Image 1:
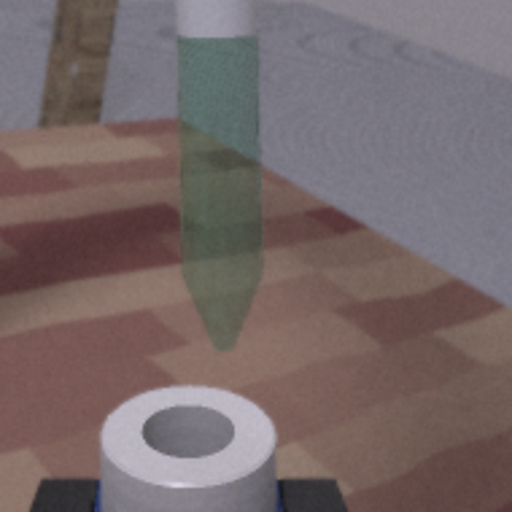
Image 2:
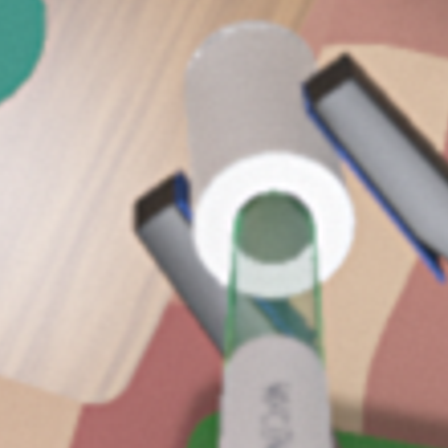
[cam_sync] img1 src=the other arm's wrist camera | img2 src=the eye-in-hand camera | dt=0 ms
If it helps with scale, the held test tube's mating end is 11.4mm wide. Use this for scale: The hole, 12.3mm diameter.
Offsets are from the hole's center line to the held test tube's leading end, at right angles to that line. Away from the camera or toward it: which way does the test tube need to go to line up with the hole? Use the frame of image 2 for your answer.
away
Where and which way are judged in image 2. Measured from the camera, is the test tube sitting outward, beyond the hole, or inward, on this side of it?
Inward
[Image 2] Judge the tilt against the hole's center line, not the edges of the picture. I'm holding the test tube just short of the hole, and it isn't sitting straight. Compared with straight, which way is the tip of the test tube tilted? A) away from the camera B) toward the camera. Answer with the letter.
A
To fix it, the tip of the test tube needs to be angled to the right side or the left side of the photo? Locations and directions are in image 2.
It needs to be angled to the left side.
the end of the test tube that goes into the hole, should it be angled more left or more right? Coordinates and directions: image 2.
left
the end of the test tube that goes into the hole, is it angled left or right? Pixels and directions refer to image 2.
right
